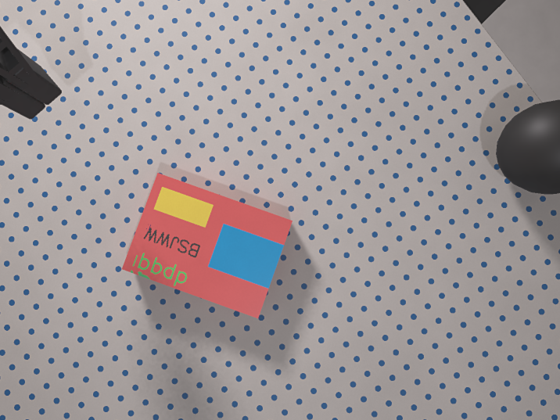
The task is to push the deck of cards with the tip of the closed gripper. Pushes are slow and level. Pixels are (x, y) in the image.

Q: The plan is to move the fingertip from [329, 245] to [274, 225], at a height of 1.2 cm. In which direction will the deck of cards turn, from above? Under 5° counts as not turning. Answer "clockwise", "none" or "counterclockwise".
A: counterclockwise
